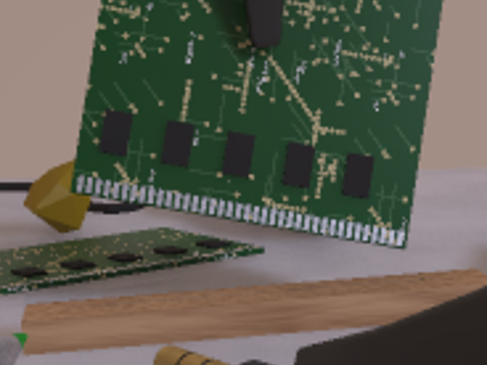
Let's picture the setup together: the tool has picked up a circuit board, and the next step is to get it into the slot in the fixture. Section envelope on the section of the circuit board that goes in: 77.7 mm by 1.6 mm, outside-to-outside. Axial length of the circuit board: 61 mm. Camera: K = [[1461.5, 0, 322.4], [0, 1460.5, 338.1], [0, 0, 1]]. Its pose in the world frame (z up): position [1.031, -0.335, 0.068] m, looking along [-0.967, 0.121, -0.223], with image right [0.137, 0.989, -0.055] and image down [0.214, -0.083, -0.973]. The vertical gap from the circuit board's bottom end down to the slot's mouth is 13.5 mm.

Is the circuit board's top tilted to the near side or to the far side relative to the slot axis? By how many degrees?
far side, 15 degrees
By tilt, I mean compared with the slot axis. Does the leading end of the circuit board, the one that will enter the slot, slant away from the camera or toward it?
toward
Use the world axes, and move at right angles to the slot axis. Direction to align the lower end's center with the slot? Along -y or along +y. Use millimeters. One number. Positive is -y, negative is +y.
1
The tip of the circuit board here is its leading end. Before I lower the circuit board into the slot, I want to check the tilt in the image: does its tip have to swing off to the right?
Yes
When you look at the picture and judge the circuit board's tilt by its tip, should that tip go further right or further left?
The tip should go further right.
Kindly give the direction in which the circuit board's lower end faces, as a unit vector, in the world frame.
[0.24, -0.24, -0.94]
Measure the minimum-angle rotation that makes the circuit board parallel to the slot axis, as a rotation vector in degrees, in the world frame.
[14, 14, 0]
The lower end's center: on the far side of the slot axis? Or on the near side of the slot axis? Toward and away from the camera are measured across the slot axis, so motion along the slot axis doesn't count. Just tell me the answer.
far side
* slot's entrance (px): [247, 293]
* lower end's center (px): [240, 221]
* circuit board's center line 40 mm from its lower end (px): [267, 50]
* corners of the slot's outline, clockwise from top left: [69, 306], [419, 278], [421, 280], [69, 308]
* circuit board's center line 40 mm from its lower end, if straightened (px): [228, 43]
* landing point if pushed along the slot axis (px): [244, 279]
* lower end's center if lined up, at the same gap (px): [243, 232]
